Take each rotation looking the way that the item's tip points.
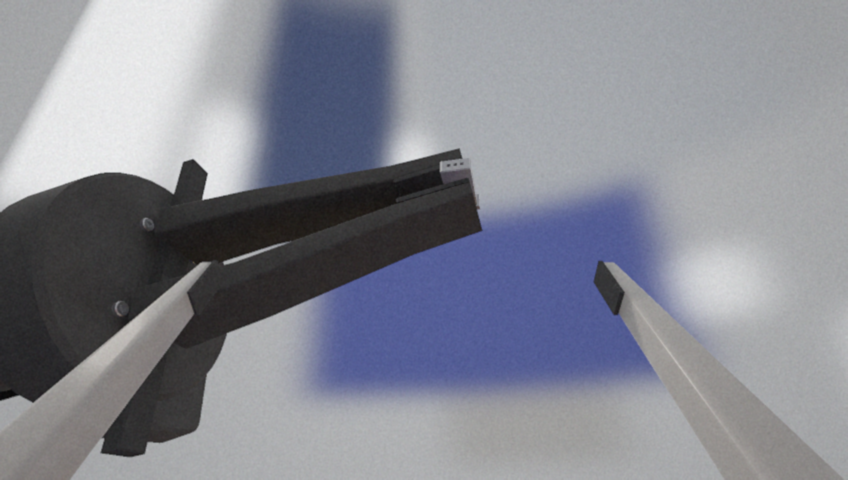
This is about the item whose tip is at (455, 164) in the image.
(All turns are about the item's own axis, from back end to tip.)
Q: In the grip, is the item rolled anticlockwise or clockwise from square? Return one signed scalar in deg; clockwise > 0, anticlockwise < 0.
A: -10
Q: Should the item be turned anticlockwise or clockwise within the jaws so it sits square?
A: clockwise
